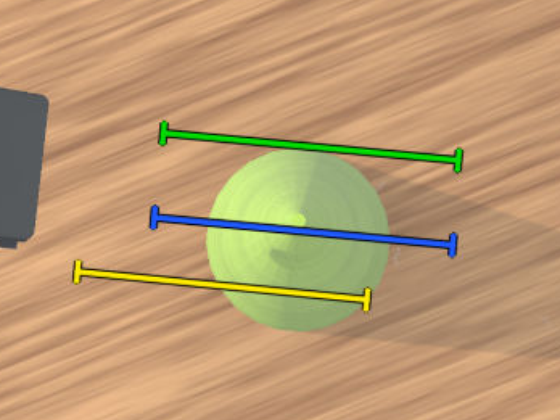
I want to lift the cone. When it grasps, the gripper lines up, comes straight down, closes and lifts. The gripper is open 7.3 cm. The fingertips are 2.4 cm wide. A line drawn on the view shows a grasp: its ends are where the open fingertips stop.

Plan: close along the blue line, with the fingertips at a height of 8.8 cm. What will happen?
It's held firmly, and lifts cleanly.
